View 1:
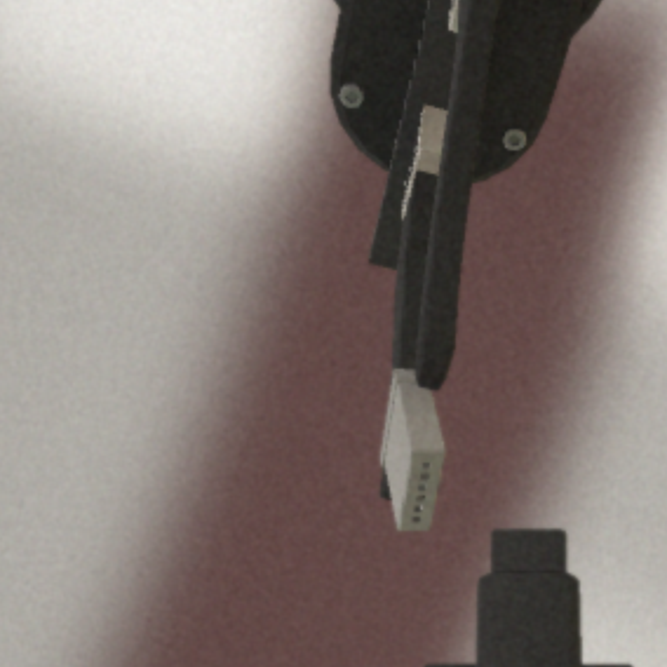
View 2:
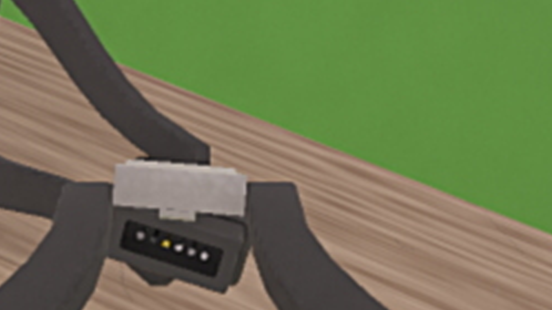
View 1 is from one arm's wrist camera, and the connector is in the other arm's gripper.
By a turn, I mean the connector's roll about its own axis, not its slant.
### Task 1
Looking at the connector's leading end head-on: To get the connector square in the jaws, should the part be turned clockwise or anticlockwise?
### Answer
Clockwise
